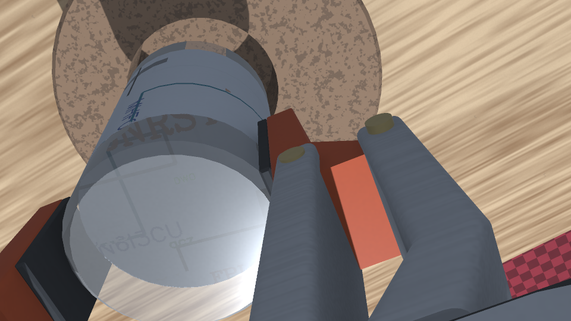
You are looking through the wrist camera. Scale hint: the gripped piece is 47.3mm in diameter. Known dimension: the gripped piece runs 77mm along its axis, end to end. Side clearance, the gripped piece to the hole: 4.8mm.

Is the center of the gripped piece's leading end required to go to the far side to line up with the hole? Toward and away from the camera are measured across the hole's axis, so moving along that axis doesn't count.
Yes
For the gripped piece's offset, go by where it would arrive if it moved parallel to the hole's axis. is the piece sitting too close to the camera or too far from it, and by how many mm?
too close to the camera, 3.7 mm
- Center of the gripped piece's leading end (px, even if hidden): (197, 109)
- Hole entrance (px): (203, 93)
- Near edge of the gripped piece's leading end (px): (206, 46)
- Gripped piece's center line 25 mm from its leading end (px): (193, 141)
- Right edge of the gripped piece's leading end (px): (261, 118)
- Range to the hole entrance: 21.0 cm
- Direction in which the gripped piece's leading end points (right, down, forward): [-0.09, -0.46, 0.89]
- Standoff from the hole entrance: 26.0 mm
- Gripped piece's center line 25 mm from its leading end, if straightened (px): (192, 141)
